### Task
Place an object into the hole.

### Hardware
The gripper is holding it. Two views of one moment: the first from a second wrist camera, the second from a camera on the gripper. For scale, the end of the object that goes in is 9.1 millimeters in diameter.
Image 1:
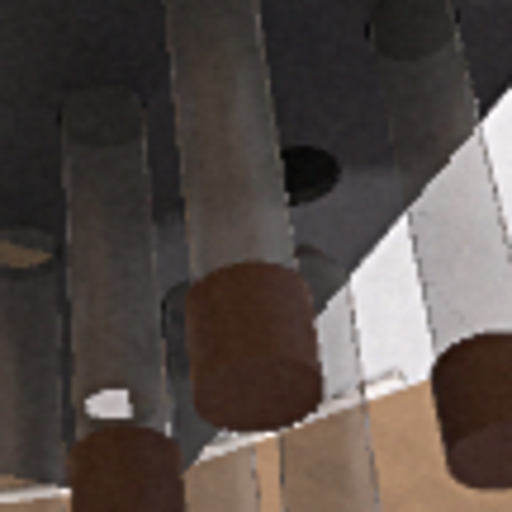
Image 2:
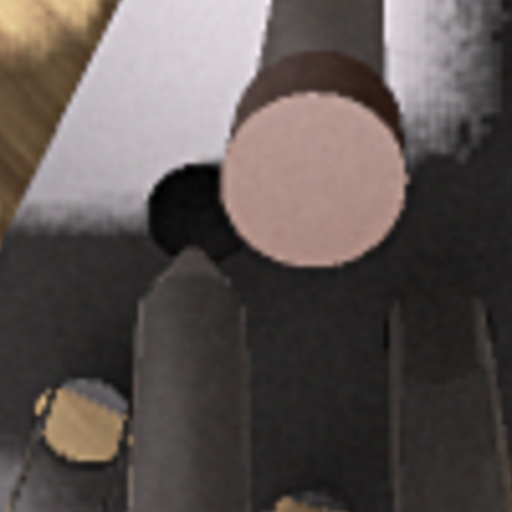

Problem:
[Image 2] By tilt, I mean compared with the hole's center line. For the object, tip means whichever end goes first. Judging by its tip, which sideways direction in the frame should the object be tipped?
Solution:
Right

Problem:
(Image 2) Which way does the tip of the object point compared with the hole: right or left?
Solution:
Left

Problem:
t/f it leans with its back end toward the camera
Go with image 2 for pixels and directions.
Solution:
false

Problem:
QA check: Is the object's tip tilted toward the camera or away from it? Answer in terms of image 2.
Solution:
The tip is tilted 15° toward the camera.

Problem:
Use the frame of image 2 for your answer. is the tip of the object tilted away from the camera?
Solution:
no
